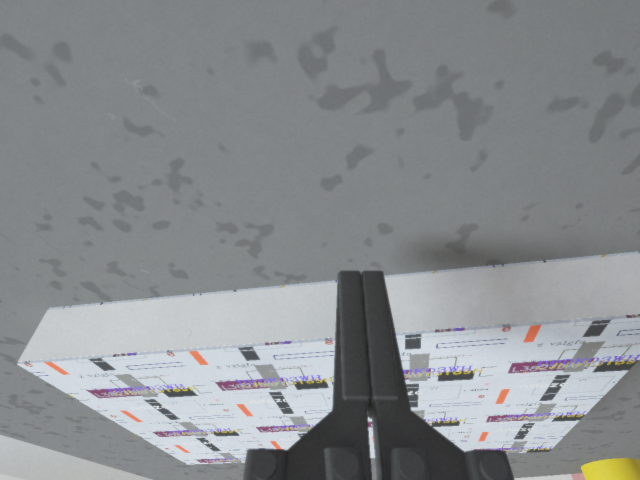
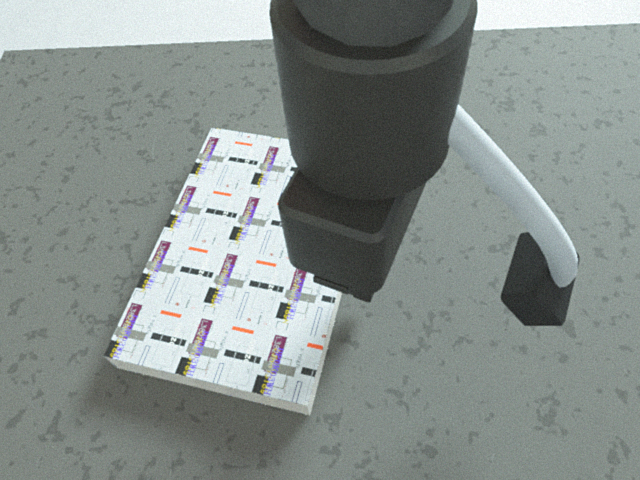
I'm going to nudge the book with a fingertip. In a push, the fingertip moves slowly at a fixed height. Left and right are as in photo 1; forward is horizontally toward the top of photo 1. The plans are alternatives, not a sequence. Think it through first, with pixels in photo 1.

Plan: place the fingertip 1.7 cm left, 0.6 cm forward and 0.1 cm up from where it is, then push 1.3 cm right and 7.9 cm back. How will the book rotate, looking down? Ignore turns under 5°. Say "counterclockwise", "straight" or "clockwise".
Center of mass: (340, 391)
Path: (296, 273) to (336, 388)
The line of the push goes through the center of mass.
That leaves almost no lever to turn it.
Answer: straight

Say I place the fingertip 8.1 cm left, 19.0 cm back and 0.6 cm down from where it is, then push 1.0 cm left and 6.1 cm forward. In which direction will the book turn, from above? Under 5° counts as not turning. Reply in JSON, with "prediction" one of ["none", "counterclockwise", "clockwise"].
Center of mass: (340, 391)
Path: (214, 447) to (173, 415)
Looking along the push, its line passes 9.5 cm left of the center of mass.
Pushing on the left turns it clockwise.
Answer: {"prediction": "clockwise"}

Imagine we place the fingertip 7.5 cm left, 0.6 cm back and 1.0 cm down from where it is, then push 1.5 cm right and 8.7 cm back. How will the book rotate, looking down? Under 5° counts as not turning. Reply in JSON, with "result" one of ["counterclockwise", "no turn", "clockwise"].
Center of mass: (340, 391)
Path: (116, 268) to (218, 382)
Looking along the push, its line passes 5.9 cm right of the center of mass.
Pushing on the right turns it counterclockwise.
Answer: {"result": "counterclockwise"}

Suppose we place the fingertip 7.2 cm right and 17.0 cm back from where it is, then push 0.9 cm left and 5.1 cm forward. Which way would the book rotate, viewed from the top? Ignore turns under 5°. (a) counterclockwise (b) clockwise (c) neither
Center of mass: (340, 391)
Path: (456, 451) to (465, 423)
Looking along the push, its line passes 5.9 cm right of the center of mass.
Pushing on the right turns it counterclockwise.
Answer: a

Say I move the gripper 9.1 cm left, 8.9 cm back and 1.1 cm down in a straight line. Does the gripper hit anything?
Path of the gripper's tip: (359, 284) to (151, 376)
Height above the table: 1.5 cm to 0.4 cm
After 1.8 cm, a finger hits the book at (332, 340).
Answer: Yes.

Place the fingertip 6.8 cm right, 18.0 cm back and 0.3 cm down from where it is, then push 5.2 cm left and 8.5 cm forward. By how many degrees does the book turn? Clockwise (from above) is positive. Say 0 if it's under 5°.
Center of mass: (340, 391)
Path: (445, 450) to (378, 399)
Looking along the push, its line passes 1.2 cm right of the center of mass.
Pushing on the right turns it counterclockwise.
Answer: -8

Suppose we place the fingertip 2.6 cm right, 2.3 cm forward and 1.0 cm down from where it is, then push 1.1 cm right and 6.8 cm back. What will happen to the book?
Center of mass: (340, 391)
Path: (466, 198) to (446, 331)
Looking along the push, its line passes 4.6 cm left of the center of mass.
Pushing on the left turns it clockwise.
Answer: It slides, and turns clockwise by about 15° (seen from above).

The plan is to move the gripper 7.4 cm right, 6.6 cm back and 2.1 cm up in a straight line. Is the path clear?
Path of the gripper's tip: (359, 284) to (548, 438)
Height above the table: 1.5 cm to 3.6 cm
After 1.3 cm, a finger hits the book at (408, 335).
Answer: No.
